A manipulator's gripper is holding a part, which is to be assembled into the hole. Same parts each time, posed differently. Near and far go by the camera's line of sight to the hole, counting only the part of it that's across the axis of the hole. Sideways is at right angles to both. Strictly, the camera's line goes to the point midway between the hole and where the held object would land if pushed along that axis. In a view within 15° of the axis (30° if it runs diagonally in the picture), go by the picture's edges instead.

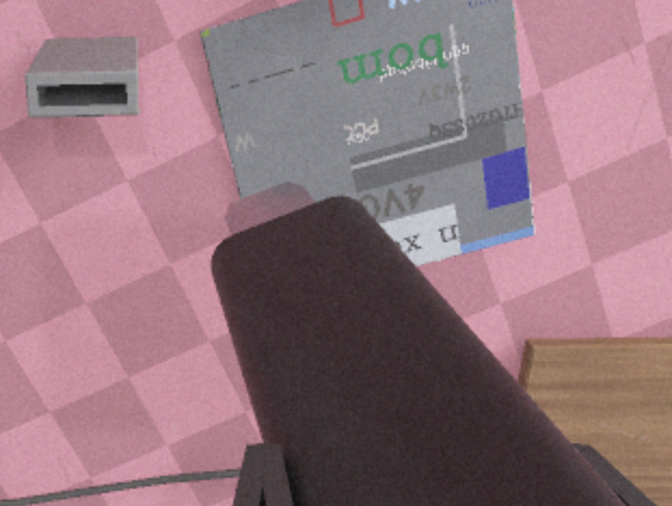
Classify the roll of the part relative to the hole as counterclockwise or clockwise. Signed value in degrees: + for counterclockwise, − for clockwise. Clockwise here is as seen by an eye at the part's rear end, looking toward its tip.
20.1
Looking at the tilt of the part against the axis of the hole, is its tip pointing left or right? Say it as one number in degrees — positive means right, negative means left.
-1.9
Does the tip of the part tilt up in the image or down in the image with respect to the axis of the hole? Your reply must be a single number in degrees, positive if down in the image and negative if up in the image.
1.0
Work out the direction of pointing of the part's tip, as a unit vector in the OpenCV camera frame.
[-0.05, -0.45, 0.89]

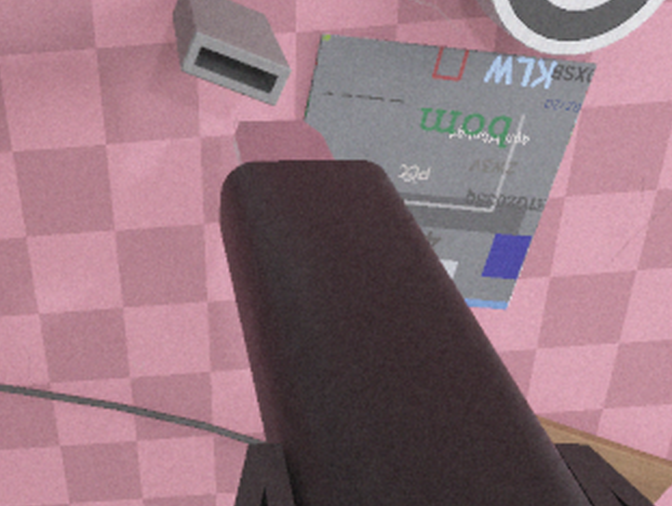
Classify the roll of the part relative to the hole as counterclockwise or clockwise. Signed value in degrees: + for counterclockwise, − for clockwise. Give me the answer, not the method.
20.7
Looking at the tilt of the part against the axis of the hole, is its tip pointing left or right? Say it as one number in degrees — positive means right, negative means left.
-0.7
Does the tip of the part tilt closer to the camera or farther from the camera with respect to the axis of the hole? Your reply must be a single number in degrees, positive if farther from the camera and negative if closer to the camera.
-0.7
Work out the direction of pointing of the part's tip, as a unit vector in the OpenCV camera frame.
[-0.03, -0.57, 0.82]

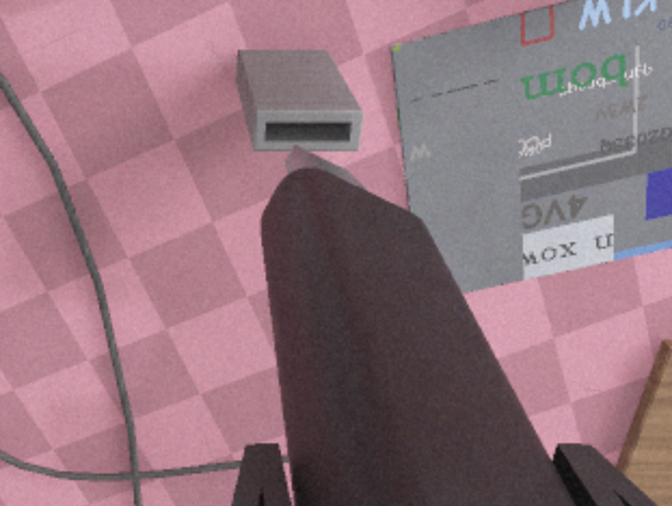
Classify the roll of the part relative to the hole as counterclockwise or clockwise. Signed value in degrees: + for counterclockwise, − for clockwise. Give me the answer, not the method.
-24.7
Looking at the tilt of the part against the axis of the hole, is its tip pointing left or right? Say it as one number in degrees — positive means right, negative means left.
1.4
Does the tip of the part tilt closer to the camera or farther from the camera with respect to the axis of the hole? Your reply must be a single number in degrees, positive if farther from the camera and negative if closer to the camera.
4.4
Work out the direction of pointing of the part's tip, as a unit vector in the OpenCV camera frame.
[0.05, -0.51, 0.86]

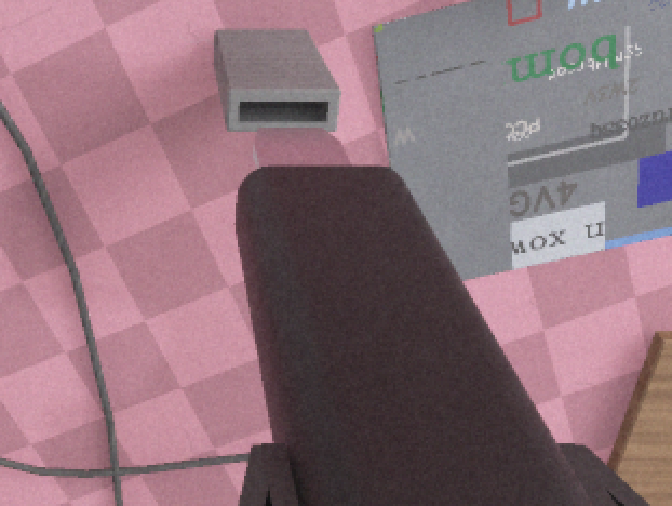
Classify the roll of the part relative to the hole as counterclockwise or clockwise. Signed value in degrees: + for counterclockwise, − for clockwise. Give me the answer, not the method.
0.0
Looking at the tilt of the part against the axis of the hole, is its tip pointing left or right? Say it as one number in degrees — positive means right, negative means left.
0.0
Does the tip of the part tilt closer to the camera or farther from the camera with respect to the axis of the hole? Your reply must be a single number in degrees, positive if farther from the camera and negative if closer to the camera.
0.0
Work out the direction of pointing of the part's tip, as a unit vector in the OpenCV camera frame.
[0.00, -0.56, 0.83]

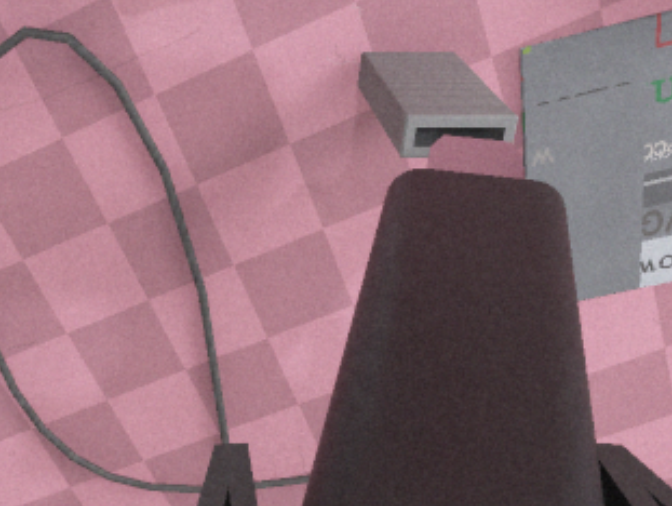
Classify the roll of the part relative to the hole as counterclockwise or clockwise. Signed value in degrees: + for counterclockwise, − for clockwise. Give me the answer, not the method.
0.0
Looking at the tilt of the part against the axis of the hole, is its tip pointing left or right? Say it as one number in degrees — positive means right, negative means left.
17.5
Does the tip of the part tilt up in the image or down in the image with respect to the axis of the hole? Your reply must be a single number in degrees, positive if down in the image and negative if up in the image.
0.3
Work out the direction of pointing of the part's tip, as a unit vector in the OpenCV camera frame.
[0.30, -0.53, 0.79]

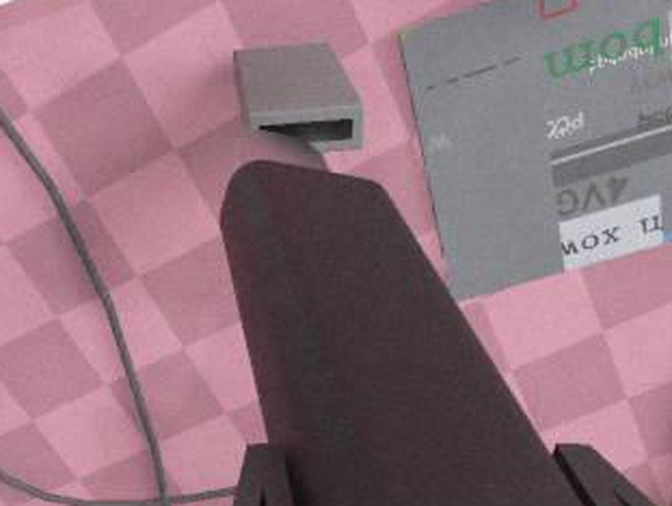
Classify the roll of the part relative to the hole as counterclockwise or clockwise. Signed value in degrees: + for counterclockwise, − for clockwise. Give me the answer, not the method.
-16.6
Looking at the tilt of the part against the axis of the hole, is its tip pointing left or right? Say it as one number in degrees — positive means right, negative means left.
-2.7
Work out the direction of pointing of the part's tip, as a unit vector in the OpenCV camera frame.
[-0.03, -0.55, 0.83]

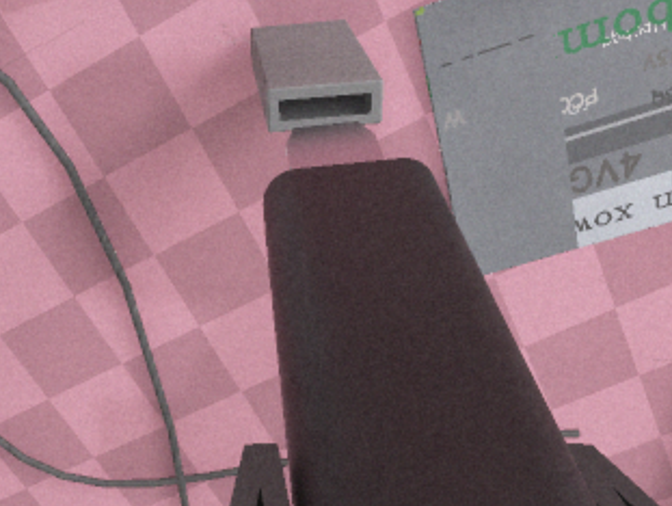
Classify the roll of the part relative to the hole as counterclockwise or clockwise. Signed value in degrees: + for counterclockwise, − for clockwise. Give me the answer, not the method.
2.2
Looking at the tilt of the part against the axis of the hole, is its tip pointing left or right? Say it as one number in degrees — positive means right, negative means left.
2.0
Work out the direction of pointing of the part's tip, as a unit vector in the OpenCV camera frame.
[0.06, -0.56, 0.83]

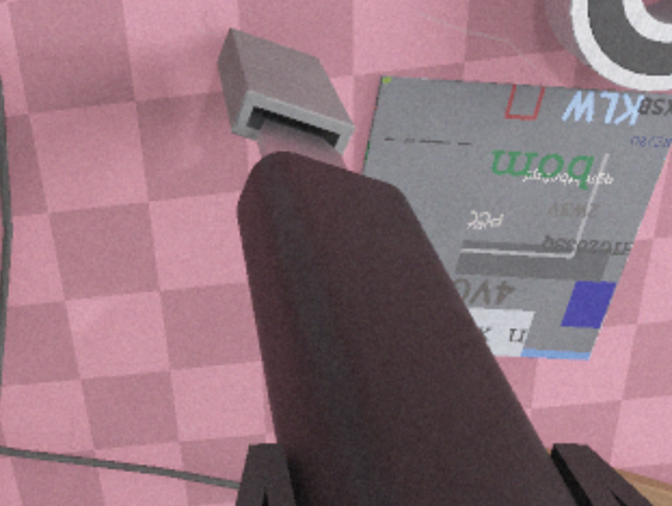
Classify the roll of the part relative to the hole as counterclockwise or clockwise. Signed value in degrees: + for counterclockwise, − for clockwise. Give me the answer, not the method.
0.0
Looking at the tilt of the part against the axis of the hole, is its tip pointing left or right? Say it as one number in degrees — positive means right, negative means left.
0.1
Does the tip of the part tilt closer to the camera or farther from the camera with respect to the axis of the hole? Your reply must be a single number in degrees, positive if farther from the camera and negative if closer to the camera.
0.1
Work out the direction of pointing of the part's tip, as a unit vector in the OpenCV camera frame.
[0.01, -0.56, 0.83]
